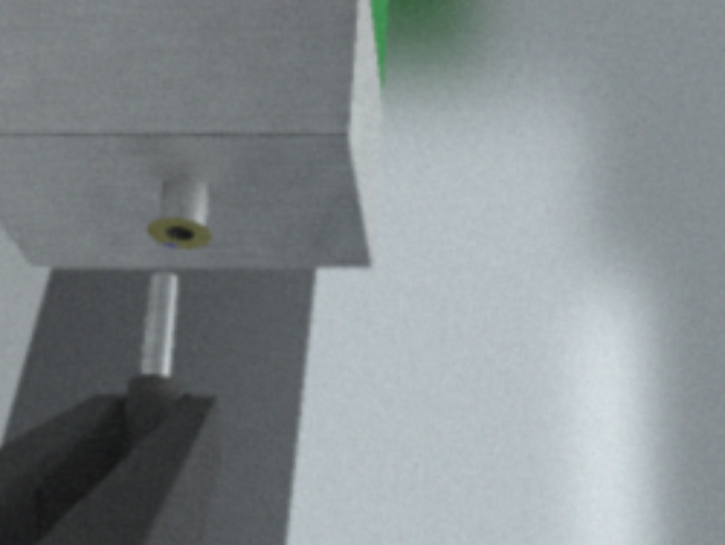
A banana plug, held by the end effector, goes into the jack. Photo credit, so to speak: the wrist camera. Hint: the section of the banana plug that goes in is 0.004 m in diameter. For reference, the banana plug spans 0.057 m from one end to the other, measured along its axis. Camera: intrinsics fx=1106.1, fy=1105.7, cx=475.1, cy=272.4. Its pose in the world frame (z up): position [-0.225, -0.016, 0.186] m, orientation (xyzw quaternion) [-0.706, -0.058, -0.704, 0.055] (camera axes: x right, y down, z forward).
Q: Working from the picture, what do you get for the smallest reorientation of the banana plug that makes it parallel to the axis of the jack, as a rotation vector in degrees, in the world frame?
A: [3, -1, -1]
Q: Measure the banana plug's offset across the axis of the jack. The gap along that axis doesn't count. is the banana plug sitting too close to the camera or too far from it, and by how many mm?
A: too far from the camera, 3.1 mm
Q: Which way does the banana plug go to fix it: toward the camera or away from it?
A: Toward the camera, 3.1 mm.
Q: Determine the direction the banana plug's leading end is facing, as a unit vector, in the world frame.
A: [0.31, 0.95, -0.05]
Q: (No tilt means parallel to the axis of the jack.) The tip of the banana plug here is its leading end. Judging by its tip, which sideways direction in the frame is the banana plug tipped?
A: Left
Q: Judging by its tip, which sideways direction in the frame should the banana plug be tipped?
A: Right
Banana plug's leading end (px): (164, 275)
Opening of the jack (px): (179, 233)
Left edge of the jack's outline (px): (164, 231)
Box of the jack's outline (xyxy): [164, 225, 194, 240]
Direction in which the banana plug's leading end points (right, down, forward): [-0.05, -0.89, 0.46]
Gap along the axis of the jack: 0.61 cm
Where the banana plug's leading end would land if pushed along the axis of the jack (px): (169, 241)
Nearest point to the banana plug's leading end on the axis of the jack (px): (174, 267)
